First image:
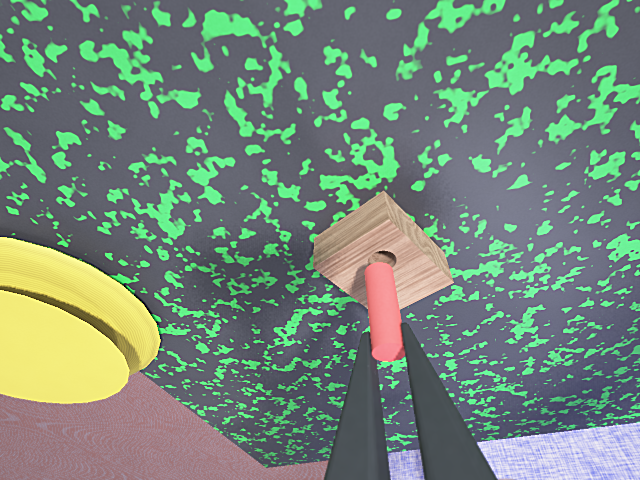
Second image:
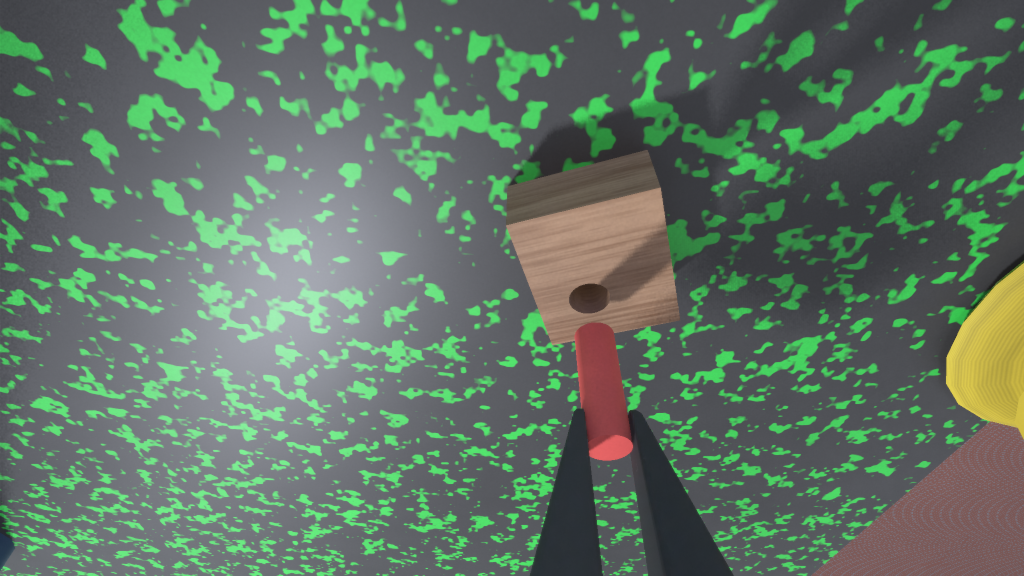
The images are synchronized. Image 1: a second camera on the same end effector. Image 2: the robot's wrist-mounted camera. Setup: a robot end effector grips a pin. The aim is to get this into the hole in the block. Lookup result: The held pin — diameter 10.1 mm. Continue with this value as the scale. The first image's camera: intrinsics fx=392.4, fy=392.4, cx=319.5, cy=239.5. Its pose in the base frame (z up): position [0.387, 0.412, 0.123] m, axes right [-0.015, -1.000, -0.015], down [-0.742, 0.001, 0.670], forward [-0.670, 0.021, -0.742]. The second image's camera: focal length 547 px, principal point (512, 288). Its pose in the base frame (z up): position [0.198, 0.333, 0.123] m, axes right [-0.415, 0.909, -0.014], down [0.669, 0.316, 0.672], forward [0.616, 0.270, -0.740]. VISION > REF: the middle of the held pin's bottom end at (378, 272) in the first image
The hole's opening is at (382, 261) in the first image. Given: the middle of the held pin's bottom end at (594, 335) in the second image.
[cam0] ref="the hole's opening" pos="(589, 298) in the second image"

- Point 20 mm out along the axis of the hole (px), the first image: (388, 302)
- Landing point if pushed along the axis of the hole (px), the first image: (376, 254)
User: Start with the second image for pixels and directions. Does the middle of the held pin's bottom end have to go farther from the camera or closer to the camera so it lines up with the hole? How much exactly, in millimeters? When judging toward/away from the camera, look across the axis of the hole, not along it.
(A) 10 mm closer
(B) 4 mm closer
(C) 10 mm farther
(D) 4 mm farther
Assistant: B
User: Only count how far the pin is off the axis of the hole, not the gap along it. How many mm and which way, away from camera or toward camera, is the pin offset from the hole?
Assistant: 4 mm away from the camera.
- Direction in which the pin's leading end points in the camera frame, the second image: [0.01, -0.67, 0.74]
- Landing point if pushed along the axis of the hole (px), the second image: (590, 310)
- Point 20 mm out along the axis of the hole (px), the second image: (597, 357)
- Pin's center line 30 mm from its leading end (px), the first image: (388, 345)
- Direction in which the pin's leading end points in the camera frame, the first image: [0.02, -0.67, 0.74]
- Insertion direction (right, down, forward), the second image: [0.01, -0.67, 0.74]
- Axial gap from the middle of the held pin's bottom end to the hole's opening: 9 mm
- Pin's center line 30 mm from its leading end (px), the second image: (607, 438)
